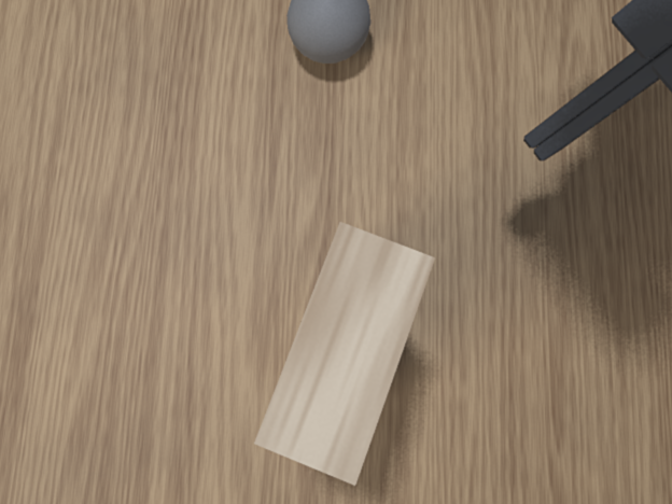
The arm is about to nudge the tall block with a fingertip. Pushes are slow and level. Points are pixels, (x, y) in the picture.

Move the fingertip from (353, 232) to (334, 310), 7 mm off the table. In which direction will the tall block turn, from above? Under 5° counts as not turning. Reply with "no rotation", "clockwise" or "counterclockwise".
no rotation
